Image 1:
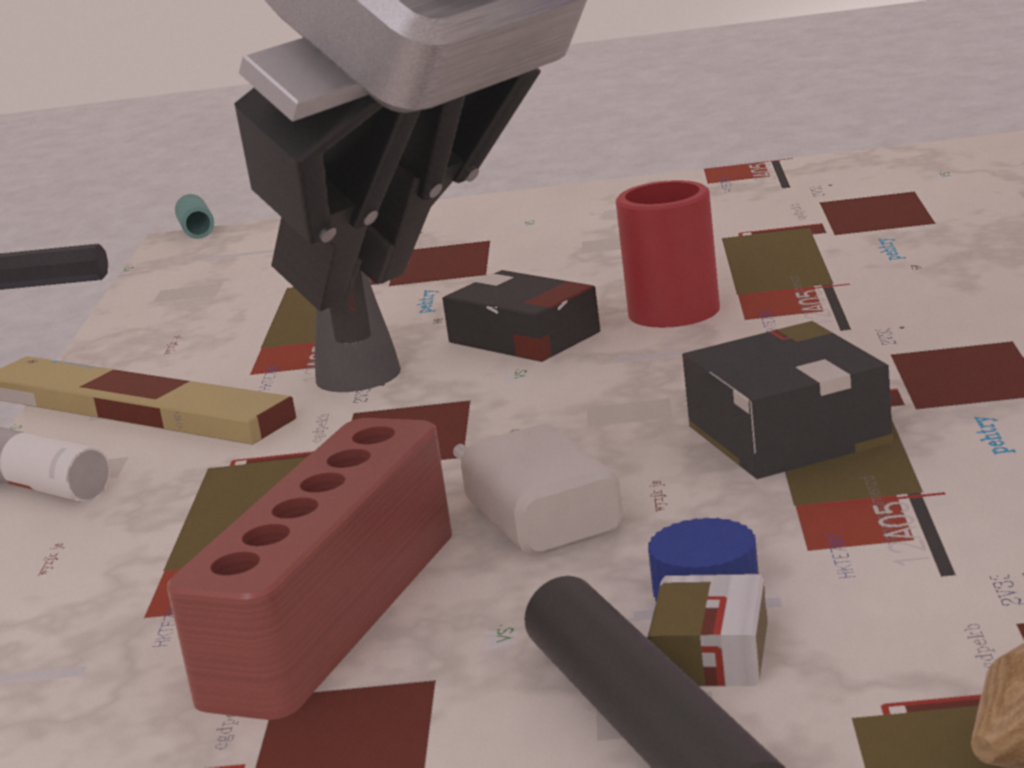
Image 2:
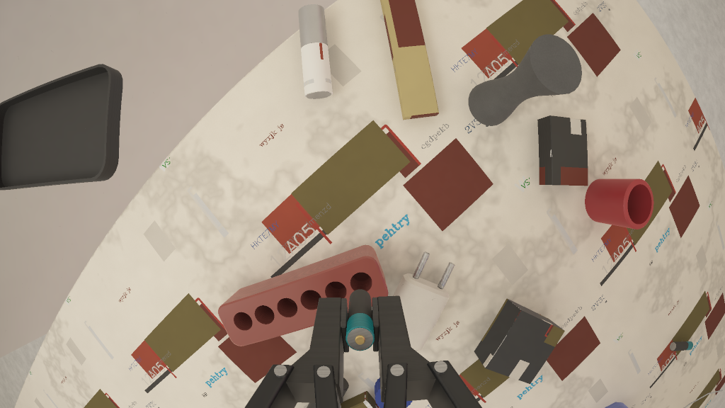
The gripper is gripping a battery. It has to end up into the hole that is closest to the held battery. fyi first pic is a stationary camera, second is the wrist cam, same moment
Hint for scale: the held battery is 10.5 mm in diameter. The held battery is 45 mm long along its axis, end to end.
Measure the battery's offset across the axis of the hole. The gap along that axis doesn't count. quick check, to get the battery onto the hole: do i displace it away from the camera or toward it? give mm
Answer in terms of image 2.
away from the camera, 1.0 mm
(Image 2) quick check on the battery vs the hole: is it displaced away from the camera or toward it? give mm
toward the camera, 1.0 mm
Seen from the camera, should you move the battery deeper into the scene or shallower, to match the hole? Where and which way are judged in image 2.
Deeper
